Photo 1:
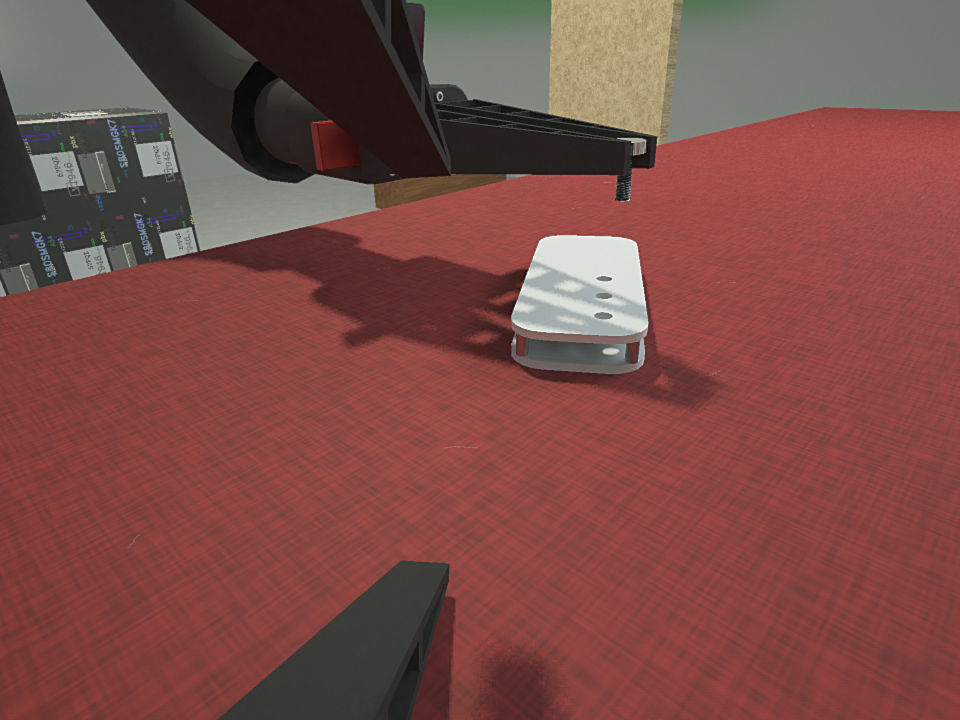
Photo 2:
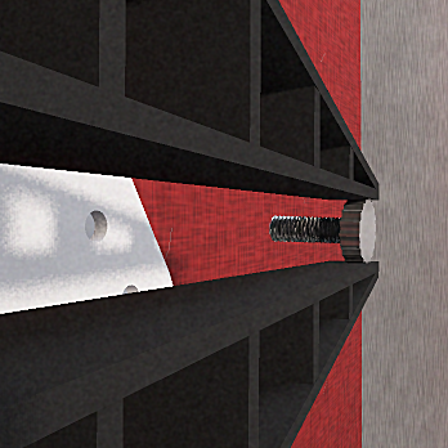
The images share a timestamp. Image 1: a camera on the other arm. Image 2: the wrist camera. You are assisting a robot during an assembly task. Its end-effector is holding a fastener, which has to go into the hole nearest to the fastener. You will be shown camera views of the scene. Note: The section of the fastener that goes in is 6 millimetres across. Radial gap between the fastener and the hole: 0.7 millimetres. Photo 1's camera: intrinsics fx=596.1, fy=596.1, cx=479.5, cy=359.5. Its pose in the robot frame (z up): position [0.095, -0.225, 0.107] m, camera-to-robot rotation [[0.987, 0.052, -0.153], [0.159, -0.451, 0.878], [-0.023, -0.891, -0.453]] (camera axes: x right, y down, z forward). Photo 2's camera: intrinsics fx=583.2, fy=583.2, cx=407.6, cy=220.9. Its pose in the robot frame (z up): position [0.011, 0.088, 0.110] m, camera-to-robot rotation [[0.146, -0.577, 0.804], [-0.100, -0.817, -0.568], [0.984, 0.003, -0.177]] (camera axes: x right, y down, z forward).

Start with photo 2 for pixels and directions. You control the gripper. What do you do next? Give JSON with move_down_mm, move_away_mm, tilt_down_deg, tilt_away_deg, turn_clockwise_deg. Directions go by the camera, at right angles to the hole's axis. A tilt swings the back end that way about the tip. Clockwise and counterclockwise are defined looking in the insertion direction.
{"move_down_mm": -0.3, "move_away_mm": -5.3, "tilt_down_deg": -1, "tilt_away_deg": 0, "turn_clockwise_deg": 0}
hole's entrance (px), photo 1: x=603, y=295
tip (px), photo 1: x=622, y=200
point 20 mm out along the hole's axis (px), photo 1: x=607, y=249
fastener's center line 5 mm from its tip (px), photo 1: x=623, y=187
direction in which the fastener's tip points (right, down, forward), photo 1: [0.04, 0.89, 0.46]
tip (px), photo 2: x=274, y=228
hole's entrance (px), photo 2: x=96, y=226
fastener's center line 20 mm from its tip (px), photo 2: x=359, y=231
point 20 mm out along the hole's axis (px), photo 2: x=176, y=226
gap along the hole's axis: 40.8 mm
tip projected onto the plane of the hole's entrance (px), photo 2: x=112, y=227
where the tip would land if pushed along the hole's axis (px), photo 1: x=614, y=299
